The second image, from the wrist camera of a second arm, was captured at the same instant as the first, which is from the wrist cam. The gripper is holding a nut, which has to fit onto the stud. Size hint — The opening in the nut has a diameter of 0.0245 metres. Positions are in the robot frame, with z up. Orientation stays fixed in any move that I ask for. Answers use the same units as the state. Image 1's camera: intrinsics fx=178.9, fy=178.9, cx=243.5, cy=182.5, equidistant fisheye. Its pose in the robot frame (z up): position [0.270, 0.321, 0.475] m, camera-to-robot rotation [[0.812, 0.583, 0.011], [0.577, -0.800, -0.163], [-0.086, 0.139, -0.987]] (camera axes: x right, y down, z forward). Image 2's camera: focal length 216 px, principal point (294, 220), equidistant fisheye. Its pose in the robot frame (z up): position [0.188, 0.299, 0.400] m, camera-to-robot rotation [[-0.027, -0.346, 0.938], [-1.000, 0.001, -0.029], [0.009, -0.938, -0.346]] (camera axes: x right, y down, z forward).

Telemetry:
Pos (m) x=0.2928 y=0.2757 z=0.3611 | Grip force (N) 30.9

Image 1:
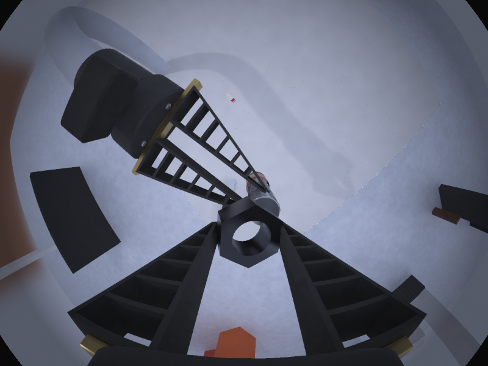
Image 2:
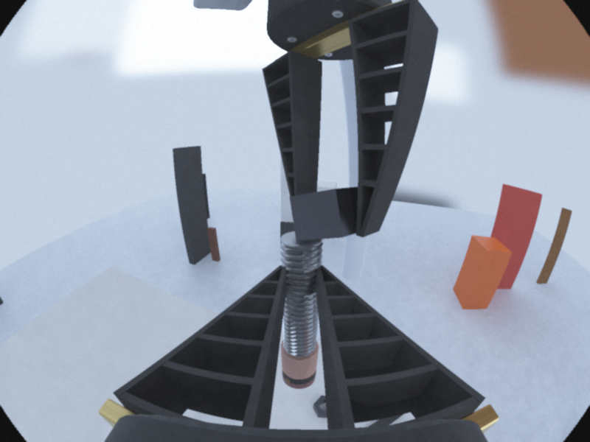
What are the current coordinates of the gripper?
x=0.2928 y=0.2757 z=0.3611
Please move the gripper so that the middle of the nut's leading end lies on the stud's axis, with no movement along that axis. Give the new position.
x=0.2996 y=0.2913 z=0.3605
